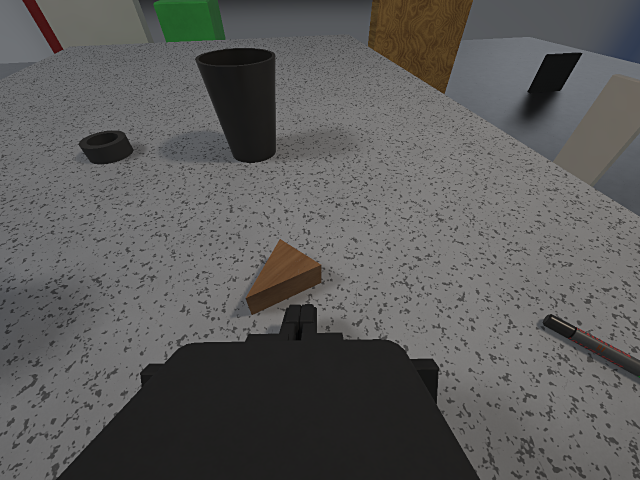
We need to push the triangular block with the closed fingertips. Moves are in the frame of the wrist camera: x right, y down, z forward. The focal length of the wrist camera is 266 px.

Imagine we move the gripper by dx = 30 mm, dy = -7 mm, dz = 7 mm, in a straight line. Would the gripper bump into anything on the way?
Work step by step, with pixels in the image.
Path of the gripper's tip: (301, 316) to (351, 301)
Height above the table: 15 mm to 15 mm
Nothing is in the way.
Answer: No.
